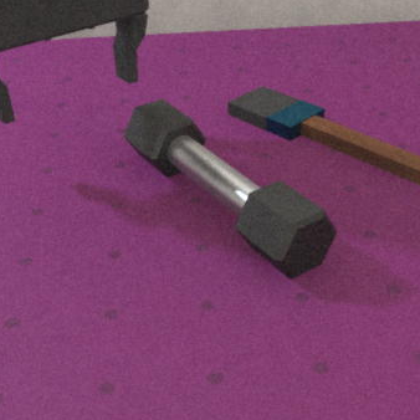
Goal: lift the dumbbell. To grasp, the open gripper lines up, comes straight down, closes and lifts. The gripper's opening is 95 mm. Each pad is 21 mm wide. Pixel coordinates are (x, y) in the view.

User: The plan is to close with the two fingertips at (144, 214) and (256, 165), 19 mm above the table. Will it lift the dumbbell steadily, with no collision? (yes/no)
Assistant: yes
